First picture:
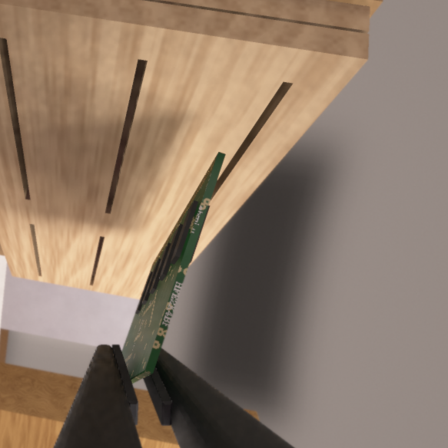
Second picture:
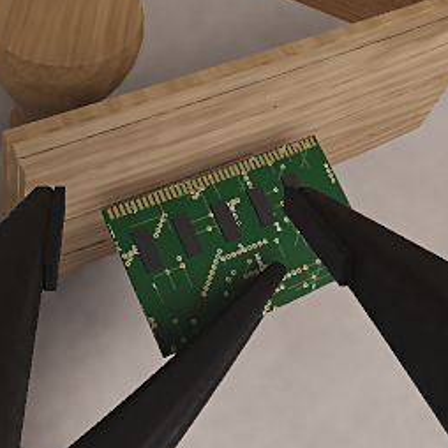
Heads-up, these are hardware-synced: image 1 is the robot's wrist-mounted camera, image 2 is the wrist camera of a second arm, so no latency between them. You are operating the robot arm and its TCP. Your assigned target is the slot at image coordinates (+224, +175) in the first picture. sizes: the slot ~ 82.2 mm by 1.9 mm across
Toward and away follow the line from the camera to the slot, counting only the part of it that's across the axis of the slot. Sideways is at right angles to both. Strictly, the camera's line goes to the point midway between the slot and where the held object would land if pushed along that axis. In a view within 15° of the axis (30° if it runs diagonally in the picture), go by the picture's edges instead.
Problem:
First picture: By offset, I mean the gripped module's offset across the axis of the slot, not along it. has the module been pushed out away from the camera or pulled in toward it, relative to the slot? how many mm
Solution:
pushed out away from the camera, 10.2 mm
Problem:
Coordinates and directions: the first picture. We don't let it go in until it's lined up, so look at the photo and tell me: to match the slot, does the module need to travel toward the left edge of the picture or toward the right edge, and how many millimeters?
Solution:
Toward the right edge, 10.4 mm
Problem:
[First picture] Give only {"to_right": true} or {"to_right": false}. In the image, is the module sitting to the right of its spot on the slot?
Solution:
{"to_right": false}
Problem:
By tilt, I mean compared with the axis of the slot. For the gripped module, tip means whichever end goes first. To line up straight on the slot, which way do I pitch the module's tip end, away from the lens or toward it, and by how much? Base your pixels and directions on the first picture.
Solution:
Toward the lens, 3.0°
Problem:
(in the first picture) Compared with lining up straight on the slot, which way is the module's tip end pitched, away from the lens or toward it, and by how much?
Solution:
Away from the lens, 3.0°
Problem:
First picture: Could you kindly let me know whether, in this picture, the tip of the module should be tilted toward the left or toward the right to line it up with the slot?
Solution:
The tip should be tilted toward the left.
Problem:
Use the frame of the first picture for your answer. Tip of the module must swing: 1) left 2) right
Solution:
1
